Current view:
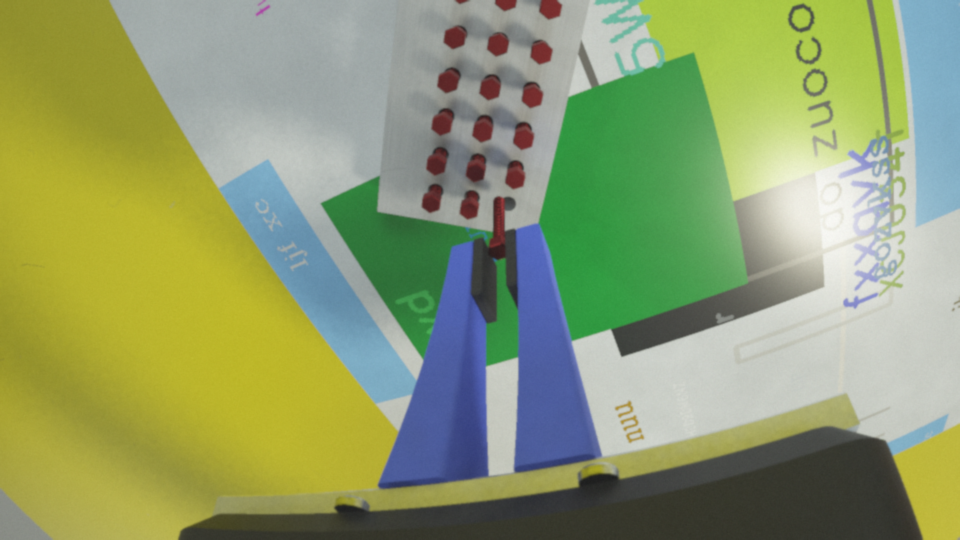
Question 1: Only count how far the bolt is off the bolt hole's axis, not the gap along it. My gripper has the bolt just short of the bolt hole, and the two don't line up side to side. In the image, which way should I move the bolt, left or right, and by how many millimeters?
Right, 2 mm
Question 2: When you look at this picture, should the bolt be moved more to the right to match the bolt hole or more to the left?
right
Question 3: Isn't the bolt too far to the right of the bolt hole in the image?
No
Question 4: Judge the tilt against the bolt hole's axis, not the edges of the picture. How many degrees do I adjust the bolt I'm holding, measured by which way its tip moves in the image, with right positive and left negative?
3°
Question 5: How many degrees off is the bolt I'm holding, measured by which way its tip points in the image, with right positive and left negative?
-3°
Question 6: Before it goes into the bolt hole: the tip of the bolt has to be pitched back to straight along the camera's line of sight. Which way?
Away from the lens
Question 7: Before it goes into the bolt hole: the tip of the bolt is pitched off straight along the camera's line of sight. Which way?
Toward the lens
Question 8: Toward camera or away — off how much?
3 mm toward the camera.
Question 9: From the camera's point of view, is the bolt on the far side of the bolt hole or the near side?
The near side
